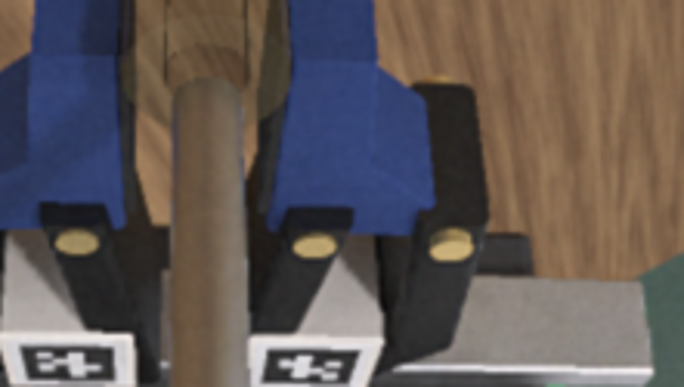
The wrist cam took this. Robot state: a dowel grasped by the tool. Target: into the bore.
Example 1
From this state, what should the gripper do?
It's lined up and straight, so guide it straight in.
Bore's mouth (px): (206, 77)
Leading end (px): (207, 101)
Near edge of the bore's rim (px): (206, 46)
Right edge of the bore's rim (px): (249, 77)
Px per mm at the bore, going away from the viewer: 8.4
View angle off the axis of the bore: 45°
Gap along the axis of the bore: 3 mm
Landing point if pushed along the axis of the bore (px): (206, 77)
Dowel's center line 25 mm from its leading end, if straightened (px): (209, 360)
